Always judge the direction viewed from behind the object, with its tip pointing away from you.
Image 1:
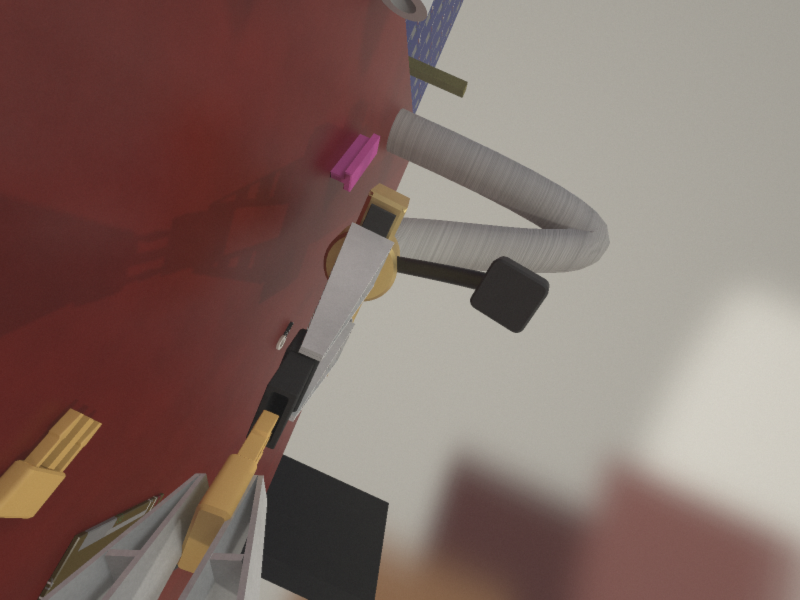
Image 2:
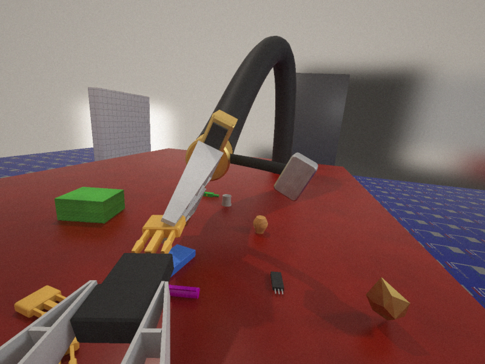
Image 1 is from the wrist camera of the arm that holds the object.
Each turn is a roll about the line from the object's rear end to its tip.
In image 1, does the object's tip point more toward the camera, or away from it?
away
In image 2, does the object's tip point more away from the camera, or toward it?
toward
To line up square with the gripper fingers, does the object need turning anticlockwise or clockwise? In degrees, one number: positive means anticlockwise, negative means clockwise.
26
